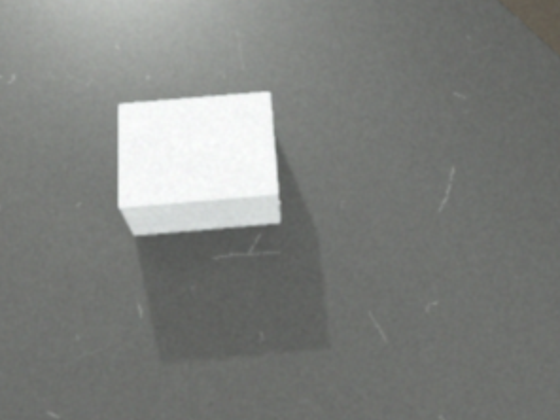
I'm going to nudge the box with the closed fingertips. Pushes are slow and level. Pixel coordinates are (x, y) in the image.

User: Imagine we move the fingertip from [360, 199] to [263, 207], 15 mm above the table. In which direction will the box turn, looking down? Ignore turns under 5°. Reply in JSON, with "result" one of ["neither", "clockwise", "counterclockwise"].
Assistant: {"result": "clockwise"}
